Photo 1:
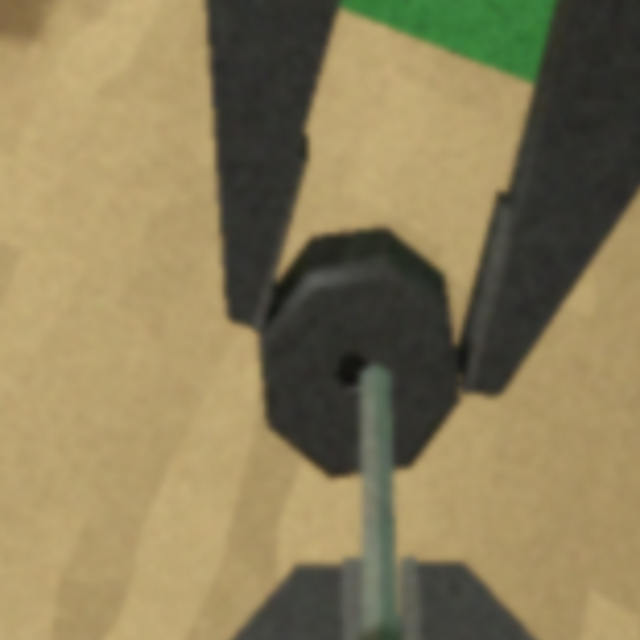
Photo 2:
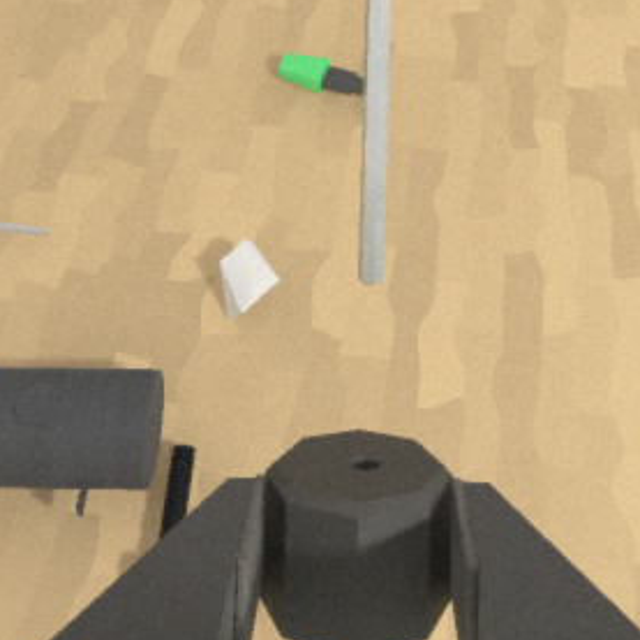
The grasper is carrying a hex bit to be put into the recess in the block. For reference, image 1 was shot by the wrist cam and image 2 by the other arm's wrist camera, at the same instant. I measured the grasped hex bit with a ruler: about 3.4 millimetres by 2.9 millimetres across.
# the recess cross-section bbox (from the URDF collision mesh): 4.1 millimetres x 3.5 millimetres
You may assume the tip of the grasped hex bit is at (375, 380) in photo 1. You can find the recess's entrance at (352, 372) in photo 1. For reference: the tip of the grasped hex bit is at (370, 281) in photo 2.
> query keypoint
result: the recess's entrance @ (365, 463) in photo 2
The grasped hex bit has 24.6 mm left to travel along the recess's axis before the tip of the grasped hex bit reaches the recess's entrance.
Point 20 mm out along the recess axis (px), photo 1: (351, 446)
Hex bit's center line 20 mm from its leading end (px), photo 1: (377, 466)
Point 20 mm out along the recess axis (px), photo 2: (369, 301)
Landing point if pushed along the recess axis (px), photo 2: (365, 493)
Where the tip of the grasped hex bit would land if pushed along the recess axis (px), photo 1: (373, 297)
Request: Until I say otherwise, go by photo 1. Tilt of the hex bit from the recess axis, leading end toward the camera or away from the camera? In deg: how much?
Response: 0.0°
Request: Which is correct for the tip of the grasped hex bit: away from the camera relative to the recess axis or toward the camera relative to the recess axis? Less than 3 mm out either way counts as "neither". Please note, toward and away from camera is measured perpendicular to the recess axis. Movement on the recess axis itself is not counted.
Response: Toward
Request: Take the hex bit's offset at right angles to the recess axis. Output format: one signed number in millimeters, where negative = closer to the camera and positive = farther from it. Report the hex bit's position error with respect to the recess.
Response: -8.4
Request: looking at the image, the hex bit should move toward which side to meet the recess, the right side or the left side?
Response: the left side
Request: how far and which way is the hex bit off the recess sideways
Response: 2.5 mm right
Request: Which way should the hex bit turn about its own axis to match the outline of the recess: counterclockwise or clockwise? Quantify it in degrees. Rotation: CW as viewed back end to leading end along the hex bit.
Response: Can't tell exactly from this view: somewhere between 21.0° clockwise and 11.0° counterclockwise. I'd look again from closer, or from another side.
